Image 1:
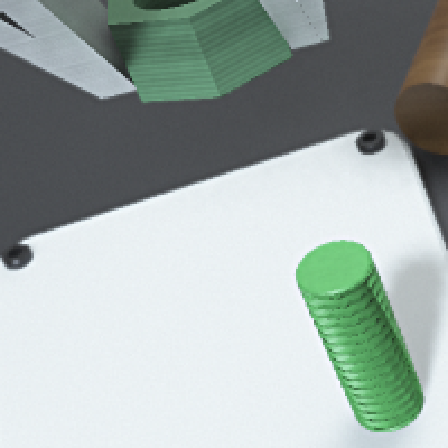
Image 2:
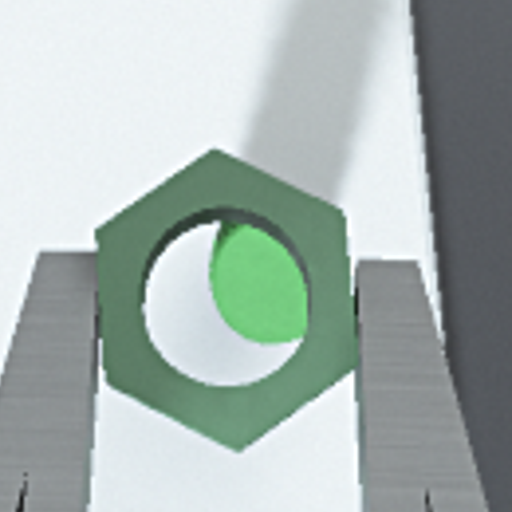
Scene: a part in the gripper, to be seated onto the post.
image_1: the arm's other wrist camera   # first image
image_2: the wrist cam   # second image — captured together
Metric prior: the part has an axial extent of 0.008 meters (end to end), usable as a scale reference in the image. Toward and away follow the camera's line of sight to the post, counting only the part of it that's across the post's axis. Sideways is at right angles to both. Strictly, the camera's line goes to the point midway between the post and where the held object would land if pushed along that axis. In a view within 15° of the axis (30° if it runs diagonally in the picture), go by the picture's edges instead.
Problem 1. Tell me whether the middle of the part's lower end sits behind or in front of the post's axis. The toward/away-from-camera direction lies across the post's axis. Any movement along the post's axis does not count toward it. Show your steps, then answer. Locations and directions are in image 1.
Leading end at (215, 64), post at (332, 265)
Gap along the axis ≈ 29.1 mm
Pushed straight on, it lands at (304, 268)
Its miss has a component of 7.6 px away from the viewer
Scale that way ≈ 5.29 px/mm
Offset = 7.6 / 5.29 = 1.4 mm
Final answer: behind

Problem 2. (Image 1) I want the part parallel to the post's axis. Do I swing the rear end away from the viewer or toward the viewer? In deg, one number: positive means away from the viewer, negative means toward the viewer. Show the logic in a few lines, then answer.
If it were straight, the part would be seen about 60° from end-on
It's seen about 70° from end-on
Its rear end leans 70 - 60 = 10° away from the viewer, so its leading end points toward the viewer
Final answer: -10
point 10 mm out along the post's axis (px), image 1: (306, 201)
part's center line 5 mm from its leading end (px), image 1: (197, 19)
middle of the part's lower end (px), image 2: (226, 306)
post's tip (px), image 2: (272, 280)
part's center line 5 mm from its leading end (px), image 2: (225, 300)
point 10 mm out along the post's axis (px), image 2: (274, 293)
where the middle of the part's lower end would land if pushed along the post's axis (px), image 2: (227, 268)

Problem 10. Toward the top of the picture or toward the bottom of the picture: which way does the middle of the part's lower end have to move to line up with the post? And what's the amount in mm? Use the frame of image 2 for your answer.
down, 0.9 mm

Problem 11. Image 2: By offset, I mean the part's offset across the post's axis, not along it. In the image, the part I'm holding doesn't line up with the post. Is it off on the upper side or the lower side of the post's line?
upper
